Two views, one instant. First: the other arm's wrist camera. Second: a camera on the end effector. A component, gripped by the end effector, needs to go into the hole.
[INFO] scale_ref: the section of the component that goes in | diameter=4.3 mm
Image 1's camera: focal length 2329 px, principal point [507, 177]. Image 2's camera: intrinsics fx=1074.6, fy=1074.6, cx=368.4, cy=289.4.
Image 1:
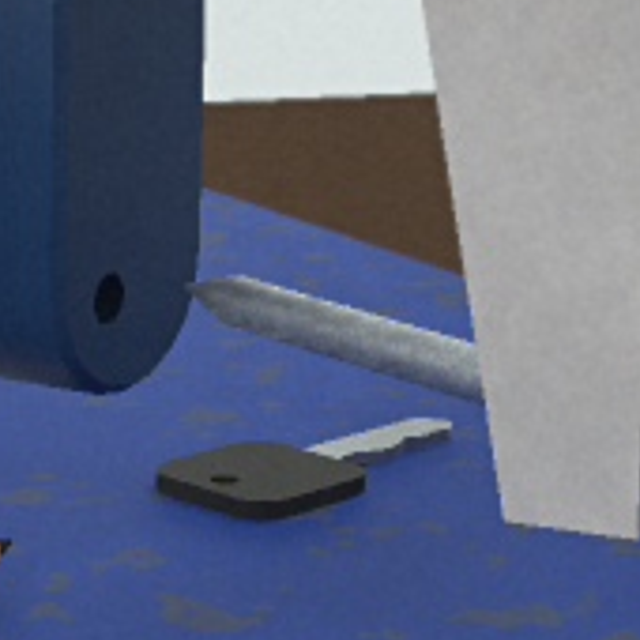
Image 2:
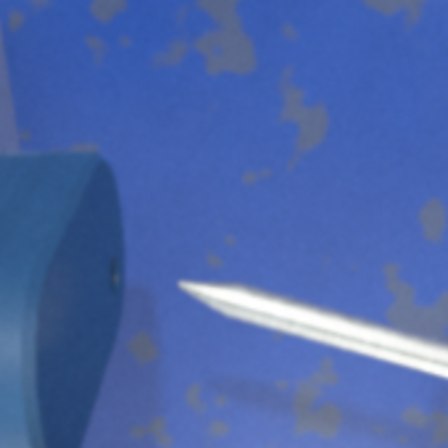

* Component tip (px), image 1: [187, 286]
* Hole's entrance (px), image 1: [109, 298]
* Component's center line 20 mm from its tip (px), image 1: [342, 333]
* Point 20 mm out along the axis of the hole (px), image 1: [308, 329]
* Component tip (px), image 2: [179, 283]
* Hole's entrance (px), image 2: [114, 276]
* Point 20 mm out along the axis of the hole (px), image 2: [280, 273]
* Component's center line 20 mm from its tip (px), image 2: [337, 328]
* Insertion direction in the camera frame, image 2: [-1.00, 0.02, -0.04]
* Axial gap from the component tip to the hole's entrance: 8.0 mm
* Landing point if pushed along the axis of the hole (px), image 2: [111, 285]
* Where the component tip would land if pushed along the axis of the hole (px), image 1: [109, 274]

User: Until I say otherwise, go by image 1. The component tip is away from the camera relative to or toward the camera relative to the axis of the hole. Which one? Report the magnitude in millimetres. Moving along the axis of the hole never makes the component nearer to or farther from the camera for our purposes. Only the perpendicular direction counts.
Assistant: Toward, 0.6 mm

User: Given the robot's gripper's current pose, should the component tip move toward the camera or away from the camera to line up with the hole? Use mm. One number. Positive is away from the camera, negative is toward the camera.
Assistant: 0.6

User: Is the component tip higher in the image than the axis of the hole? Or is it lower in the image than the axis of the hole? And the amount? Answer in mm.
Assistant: Higher, 2.1 mm

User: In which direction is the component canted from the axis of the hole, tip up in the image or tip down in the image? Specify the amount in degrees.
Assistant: Up, 5.5°

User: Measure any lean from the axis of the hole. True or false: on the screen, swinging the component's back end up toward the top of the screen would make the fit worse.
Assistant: False

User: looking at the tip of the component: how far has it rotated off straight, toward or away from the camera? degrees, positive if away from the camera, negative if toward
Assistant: +19.2°
